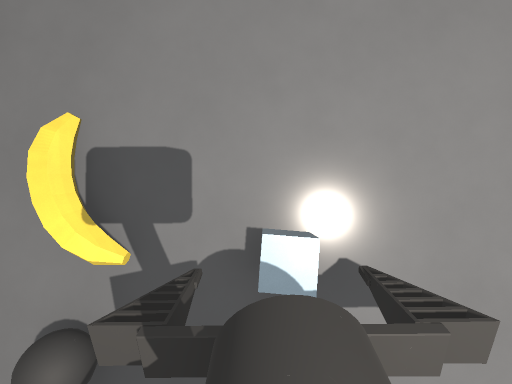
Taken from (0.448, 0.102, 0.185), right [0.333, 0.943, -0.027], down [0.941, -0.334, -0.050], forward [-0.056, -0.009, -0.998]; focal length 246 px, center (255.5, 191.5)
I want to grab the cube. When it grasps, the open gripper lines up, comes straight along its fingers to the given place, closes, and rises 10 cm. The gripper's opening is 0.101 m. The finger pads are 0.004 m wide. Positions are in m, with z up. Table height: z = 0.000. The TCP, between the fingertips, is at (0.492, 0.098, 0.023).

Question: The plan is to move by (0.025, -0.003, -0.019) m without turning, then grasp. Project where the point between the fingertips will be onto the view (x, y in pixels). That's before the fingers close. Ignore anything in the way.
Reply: (285, 297)

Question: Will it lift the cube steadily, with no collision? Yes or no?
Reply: No

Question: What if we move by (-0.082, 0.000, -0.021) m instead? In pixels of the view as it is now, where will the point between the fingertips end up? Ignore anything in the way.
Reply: (240, 157)

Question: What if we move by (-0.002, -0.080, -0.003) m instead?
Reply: (164, 305)
